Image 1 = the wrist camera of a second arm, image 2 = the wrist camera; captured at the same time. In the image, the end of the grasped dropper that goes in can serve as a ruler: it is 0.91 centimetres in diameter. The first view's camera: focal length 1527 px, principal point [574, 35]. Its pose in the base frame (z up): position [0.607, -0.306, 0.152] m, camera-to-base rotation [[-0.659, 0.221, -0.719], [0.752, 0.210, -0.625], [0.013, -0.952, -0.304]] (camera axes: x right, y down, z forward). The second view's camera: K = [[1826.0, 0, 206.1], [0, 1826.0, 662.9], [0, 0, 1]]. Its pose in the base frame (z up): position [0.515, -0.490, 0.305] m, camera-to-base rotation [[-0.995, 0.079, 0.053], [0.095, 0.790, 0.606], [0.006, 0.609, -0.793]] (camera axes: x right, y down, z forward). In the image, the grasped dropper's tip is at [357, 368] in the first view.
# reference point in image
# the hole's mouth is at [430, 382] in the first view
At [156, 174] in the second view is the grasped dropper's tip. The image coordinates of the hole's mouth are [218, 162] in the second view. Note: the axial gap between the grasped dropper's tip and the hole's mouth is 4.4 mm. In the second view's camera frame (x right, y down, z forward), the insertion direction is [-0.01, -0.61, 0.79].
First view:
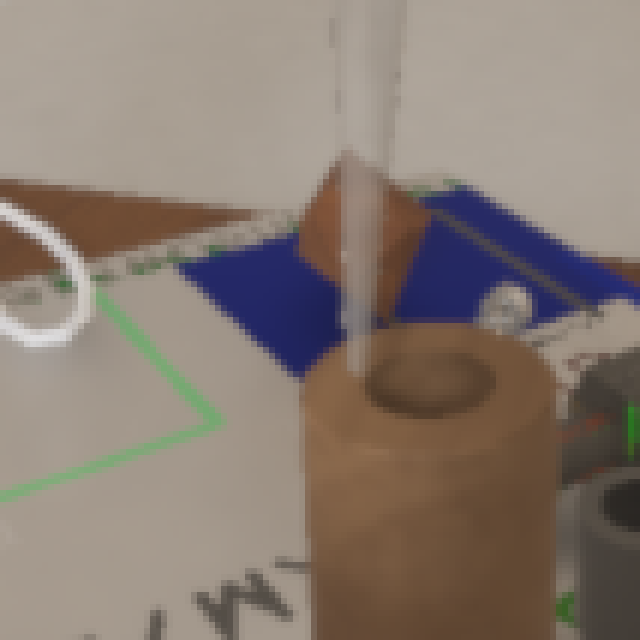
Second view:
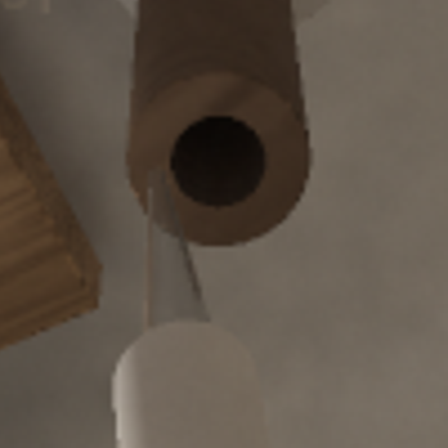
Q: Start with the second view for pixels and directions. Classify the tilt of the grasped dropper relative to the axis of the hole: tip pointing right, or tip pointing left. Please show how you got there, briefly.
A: Tip at [156, 174]
50 mm back along its center line: [182, 362]
If it were straight, that would be at [149, 362]
The difference has a component of 33.6 px right
At about 9.48 px/mm, that's 33.6 / 9.48 = 3.5 mm
Its back end leans asin(3.5 / 50) = 4° that way, so its tip points left
Final answer: left
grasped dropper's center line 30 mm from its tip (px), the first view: [368, 43]
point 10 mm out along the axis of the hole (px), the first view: [428, 285]
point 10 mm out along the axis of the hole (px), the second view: [219, 193]
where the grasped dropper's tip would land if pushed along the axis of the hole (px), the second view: [157, 160]
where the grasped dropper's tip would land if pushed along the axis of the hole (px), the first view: [359, 412]
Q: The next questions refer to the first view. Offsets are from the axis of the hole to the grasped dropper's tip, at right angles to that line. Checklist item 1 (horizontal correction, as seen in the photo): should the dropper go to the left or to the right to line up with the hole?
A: Right
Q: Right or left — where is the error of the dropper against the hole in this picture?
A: Left
